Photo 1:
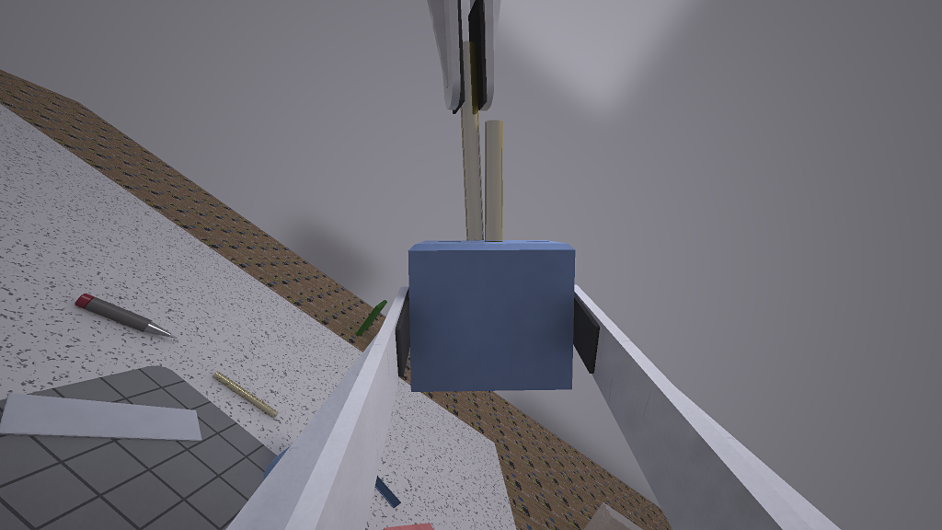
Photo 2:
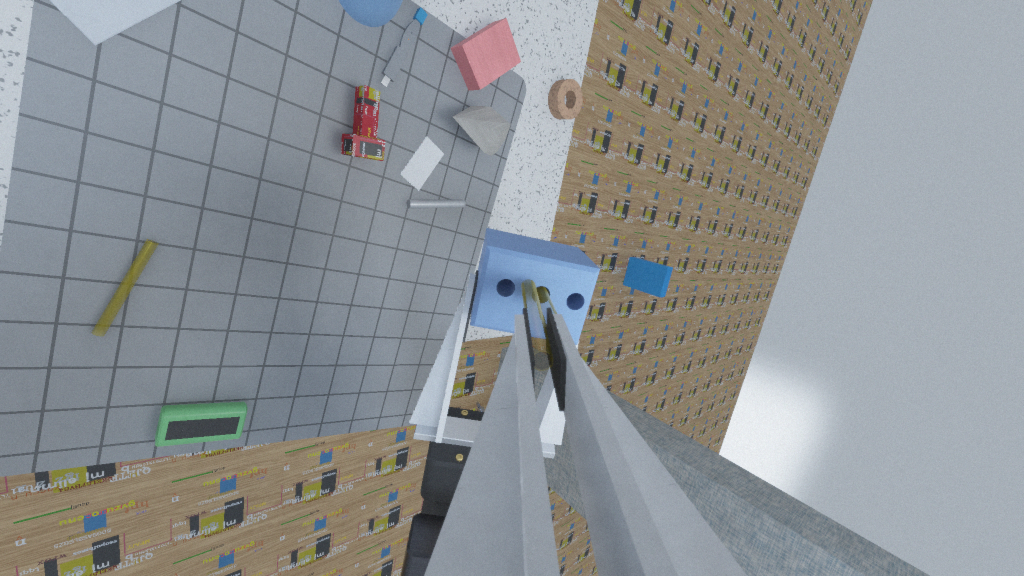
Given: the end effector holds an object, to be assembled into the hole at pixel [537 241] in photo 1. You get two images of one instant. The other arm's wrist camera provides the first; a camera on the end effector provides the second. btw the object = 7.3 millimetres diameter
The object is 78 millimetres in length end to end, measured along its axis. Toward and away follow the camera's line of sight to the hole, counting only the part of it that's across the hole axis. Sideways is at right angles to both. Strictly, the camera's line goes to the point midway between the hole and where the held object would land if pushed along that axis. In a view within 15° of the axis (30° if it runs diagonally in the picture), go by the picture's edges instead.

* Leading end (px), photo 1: (475, 240)
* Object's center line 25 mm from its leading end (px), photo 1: (472, 179)
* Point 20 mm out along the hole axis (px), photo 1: (538, 192)
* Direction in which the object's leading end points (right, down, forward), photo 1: [0.05, 0.99, 0.11]
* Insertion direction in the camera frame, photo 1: [0.00, 1.00, 0.10]
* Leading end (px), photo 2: (528, 286)
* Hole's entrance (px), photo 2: (575, 301)
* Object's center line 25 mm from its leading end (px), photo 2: (531, 303)
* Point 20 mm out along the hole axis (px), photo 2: (584, 316)
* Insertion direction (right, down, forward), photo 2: [-0.06, -0.31, 0.95]
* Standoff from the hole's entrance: 0.5 mm
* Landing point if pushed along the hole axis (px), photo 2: (528, 285)
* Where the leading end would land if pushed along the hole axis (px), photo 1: (475, 241)

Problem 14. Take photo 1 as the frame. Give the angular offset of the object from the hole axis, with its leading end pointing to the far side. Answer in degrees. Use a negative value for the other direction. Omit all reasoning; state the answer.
1

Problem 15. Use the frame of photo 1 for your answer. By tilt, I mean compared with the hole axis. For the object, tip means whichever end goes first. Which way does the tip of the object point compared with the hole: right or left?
Right
